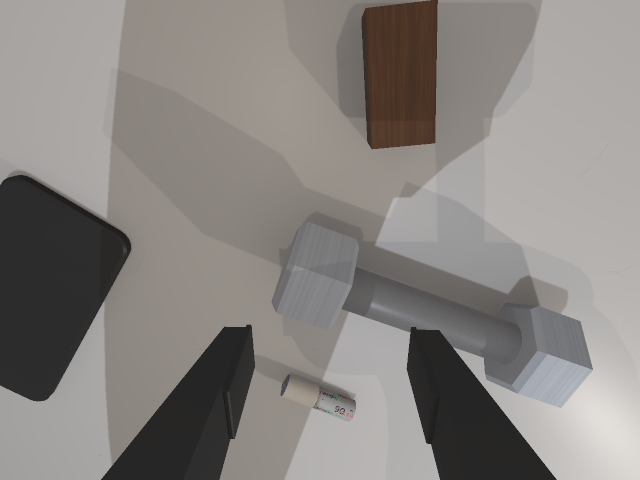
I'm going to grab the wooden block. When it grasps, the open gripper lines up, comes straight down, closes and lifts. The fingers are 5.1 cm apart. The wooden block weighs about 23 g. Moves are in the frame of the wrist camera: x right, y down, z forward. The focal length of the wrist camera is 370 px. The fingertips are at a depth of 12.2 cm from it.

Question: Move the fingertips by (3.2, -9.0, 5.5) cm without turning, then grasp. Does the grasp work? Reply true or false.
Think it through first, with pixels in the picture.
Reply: Open fingertips: (341, 124) and (448, 124)
Their height above the table: 1.3 cm
Way in: clear.
The fingers overlap it by 1.1 cm from their tips.
Width at the pads: 2.9 cm
Once gripped, the pads press on it head-on.
Weight: about 23 g
Center of mass: (397, 80), 2.1 cm horizontally from the middle of where it's gripped
The pads can hold that.
Answer: true

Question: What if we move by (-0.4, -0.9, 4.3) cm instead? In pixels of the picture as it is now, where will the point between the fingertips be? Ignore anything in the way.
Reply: (318, 298)

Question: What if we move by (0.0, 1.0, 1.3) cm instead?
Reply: (329, 364)
